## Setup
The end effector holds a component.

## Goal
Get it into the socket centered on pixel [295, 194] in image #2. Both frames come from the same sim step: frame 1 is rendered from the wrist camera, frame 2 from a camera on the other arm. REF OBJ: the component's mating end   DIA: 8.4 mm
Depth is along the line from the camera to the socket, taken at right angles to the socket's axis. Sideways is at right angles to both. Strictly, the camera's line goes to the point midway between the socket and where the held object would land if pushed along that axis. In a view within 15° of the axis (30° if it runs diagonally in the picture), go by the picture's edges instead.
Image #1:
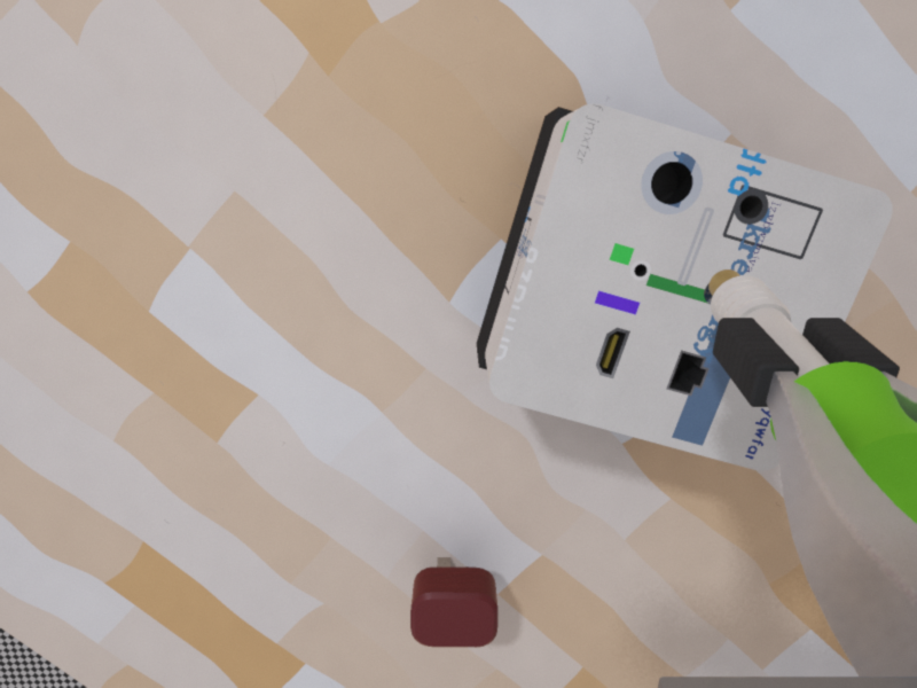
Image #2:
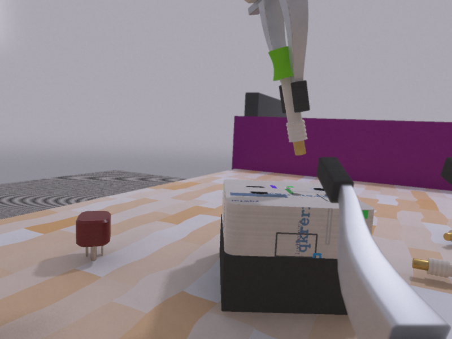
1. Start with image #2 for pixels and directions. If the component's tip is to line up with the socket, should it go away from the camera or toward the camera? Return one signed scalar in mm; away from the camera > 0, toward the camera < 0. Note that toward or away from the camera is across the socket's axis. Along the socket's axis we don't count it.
-13

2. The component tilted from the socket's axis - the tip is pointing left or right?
Right

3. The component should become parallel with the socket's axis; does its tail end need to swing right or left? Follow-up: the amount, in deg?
Right, 13.3 degrees

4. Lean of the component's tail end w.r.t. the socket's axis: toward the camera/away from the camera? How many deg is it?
Toward, 6.7 degrees
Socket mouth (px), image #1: (717, 292)
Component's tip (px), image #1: (724, 283)
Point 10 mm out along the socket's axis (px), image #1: (730, 298)
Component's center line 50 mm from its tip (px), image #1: (809, 386)
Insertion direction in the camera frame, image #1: [0.00, -0.25, 0.97]
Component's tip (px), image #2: (300, 154)
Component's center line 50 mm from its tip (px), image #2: (289, 89)
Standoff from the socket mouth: 30 mm
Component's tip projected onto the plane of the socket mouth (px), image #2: (297, 191)
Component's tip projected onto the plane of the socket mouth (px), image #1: (686, 267)

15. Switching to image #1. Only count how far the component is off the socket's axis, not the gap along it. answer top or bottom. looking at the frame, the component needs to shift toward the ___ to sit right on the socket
bottom
